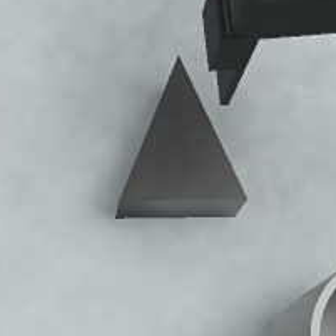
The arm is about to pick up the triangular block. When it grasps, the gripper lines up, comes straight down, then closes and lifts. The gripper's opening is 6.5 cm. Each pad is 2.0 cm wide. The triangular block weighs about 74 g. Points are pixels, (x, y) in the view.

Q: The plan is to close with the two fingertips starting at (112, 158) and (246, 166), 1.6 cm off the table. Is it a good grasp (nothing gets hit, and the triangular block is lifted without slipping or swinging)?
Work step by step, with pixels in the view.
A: Way in: clear.
The fingers overlap it by 2.3 cm from their tips.
Width at the pads: 4.7 cm
Once gripped, the pads press on it about 25° from head-on.
Weight: about 74 g
Center of mass: (177, 161), 0.1 cm horizontally from the middle of where it's gripped
The pads can hold that.
Answer: Yes
